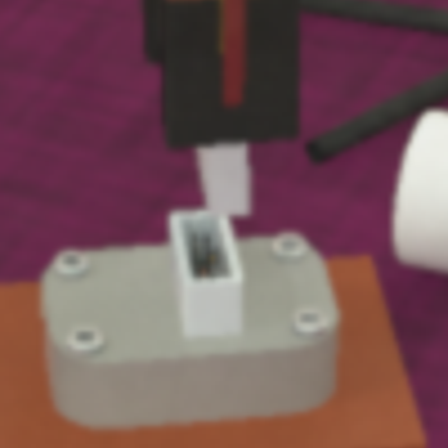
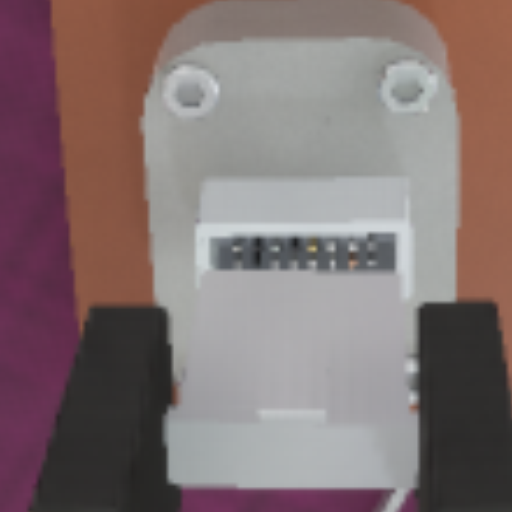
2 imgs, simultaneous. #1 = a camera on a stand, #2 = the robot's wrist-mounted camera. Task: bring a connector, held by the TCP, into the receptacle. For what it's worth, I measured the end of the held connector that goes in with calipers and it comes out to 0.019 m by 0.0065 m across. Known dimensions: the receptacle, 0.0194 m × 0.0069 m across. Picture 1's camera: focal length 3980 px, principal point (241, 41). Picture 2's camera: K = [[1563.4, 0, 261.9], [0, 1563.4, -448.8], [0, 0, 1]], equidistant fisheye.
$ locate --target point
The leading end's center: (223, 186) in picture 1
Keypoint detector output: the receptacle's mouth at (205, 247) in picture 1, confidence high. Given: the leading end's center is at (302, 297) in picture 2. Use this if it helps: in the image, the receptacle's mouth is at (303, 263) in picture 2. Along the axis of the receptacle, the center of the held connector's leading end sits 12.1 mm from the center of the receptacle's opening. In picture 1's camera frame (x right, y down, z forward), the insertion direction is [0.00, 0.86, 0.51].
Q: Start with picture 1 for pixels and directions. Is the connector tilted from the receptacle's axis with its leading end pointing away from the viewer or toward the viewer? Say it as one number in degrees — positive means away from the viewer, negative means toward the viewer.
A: 0
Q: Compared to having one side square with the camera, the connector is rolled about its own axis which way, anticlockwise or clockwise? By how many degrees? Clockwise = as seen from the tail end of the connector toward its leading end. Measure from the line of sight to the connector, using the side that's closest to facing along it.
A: anticlockwise, 5 degrees
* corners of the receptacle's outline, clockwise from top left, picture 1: (178, 217), (218, 214), (233, 277), (192, 280)
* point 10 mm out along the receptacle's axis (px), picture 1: (205, 197)
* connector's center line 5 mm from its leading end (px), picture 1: (222, 161)
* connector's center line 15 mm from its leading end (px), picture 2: (296, 383)
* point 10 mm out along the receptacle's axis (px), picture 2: (301, 312)
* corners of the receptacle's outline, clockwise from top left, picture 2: (208, 236), (396, 232), (397, 288), (212, 291)
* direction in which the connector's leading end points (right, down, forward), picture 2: [0.05, -0.08, 1.00]
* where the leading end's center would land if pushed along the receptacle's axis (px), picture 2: (304, 238)
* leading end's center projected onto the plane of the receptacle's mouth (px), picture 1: (223, 246)
